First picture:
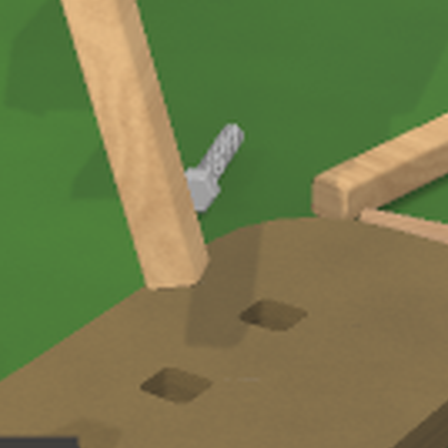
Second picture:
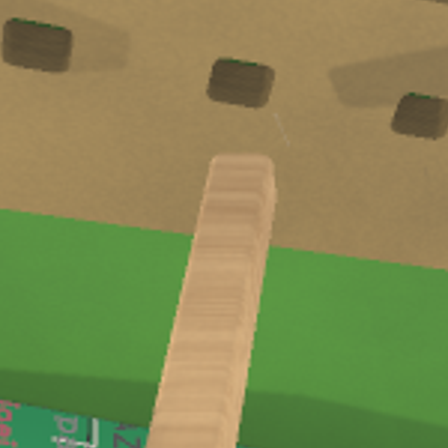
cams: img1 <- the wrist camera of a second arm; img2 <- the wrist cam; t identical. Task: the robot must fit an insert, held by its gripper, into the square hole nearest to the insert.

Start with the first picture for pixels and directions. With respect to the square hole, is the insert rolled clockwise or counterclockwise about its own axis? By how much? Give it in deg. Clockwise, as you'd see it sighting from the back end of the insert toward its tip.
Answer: 18 degrees counterclockwise
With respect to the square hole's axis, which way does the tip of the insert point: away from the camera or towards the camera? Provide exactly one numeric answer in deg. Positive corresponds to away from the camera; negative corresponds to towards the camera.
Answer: +1
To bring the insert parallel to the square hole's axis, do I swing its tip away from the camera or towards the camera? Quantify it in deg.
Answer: 1 degree towards
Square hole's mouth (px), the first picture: x=176, y=385
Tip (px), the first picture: x=178, y=275
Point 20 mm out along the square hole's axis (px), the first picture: x=180, y=245
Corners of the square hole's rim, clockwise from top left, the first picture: x=135, y=388, x=168, y=365, x=217, y=381, x=184, y=405
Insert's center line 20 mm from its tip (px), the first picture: x=137, y=135
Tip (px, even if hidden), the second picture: x=244, y=177
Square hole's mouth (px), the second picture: x=240, y=83
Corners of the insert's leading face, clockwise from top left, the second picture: x=215, y=155, x=268, y=155, x=273, y=199, x=221, y=199
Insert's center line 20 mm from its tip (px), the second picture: x=224, y=280
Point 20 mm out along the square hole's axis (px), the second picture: x=243, y=206
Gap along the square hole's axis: 16 mm
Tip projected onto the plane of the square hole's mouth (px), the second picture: x=242, y=82
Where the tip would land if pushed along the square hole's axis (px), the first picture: x=175, y=384
